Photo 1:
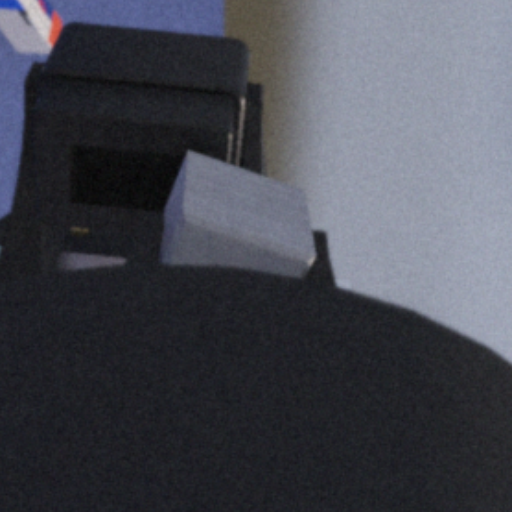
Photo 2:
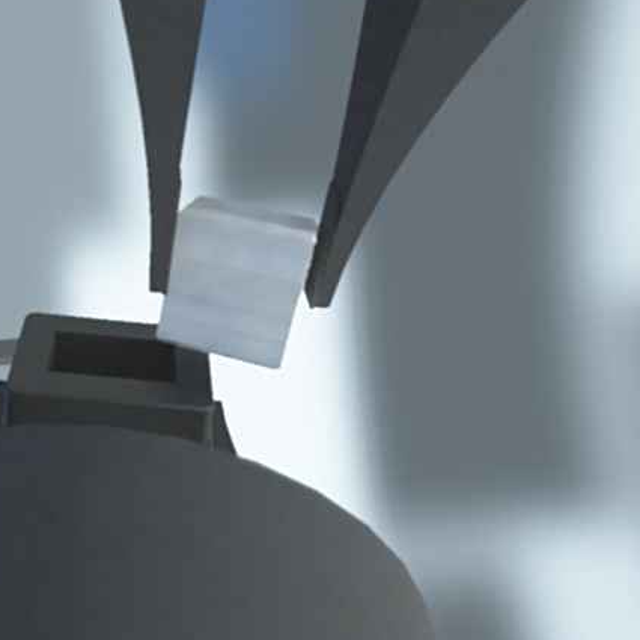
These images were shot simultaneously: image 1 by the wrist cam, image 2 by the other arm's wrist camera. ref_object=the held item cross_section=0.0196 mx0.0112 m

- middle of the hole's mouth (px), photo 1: (130, 180)
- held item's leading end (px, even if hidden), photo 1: (234, 197)
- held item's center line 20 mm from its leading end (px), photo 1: (235, 264)
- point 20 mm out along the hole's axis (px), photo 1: (109, 260)
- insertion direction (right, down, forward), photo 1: [0.07, -0.61, 0.79]
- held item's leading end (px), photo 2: (222, 344)
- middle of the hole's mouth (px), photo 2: (113, 355)
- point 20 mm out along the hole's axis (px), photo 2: (123, 242)
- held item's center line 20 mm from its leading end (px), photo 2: (250, 222)
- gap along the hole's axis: 3.3 mm
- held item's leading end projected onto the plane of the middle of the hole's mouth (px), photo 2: (219, 361)
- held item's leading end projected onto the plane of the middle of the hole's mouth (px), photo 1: (235, 185)
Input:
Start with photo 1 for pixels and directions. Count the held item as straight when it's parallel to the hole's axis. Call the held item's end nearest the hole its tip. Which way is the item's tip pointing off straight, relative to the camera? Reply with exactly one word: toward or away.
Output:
away
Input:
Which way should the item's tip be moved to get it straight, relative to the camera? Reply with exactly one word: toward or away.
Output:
toward
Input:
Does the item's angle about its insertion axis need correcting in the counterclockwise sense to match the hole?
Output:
Yes.
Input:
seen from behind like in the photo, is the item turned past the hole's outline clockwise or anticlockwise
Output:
clockwise
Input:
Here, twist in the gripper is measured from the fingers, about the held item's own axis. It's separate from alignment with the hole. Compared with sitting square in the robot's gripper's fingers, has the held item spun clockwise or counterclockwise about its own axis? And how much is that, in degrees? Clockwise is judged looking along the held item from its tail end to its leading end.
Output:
clockwise, 16°
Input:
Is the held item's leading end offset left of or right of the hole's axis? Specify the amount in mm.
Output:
right, 17.0 mm
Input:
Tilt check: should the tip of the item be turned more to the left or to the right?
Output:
right
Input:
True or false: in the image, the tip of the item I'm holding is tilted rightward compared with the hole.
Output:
False
